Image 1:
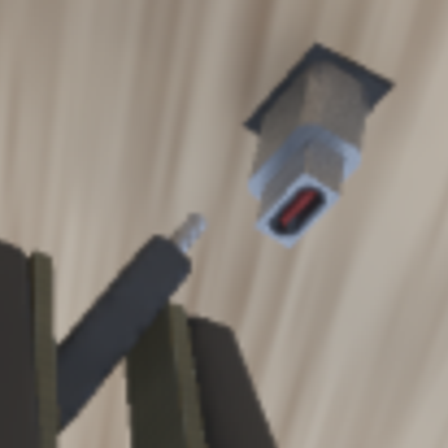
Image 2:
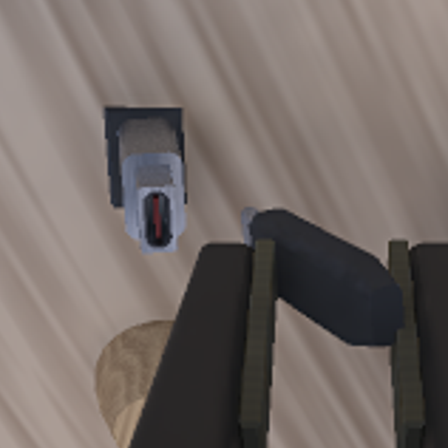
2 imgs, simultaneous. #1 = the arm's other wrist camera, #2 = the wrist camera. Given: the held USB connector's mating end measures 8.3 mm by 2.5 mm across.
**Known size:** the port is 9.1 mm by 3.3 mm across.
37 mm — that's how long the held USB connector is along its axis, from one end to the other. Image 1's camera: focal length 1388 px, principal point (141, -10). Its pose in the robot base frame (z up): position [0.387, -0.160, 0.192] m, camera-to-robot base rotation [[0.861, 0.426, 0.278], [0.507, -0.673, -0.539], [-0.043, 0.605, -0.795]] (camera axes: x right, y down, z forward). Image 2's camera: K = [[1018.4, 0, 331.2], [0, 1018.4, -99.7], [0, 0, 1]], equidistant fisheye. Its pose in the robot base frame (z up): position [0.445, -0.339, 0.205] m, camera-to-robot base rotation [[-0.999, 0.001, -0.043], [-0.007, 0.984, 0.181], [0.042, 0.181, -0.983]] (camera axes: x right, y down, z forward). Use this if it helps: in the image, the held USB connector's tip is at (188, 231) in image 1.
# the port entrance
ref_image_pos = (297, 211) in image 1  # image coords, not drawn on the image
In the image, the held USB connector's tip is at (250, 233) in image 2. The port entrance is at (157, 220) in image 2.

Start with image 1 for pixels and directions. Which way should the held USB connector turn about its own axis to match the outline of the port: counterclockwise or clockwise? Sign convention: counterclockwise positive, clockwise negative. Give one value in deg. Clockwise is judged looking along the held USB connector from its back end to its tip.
-1.5

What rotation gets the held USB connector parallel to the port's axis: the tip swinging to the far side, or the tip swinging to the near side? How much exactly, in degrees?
4.1 degrees to the far side

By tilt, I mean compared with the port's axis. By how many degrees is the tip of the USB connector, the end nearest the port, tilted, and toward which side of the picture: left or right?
18.8° to the right

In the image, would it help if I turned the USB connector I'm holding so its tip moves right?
No

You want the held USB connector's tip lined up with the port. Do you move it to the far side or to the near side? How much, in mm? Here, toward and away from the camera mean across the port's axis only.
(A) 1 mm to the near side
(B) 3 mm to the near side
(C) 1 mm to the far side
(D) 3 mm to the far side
D
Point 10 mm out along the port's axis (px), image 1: (287, 264)
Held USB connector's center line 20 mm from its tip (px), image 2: (315, 273)
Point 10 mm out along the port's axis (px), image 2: (162, 252)
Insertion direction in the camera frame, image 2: [-0.23, -0.18, 0.96]
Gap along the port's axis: 11 mm
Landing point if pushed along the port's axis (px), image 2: (238, 198)
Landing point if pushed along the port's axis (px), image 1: (203, 173)
